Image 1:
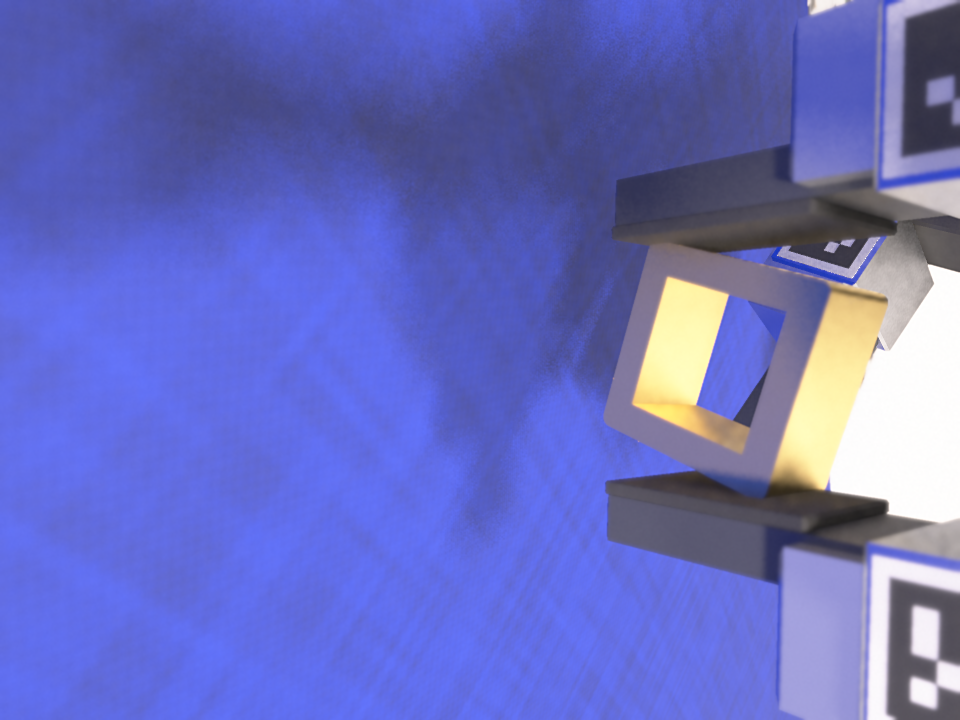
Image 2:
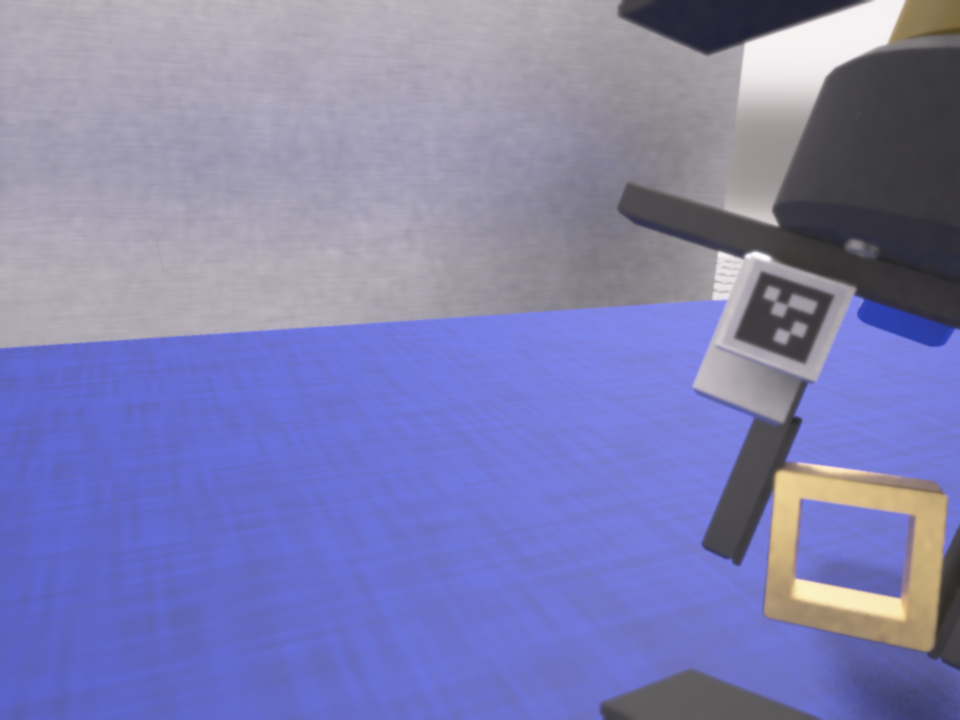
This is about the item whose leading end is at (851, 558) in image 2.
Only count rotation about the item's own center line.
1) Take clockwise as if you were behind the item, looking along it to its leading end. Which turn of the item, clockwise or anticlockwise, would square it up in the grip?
Anticlockwise

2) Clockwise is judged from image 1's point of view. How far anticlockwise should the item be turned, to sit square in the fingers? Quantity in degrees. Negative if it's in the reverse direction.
16

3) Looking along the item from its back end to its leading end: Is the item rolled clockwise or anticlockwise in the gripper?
Clockwise

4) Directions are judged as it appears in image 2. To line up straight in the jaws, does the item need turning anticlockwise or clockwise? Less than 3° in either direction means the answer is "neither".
Clockwise
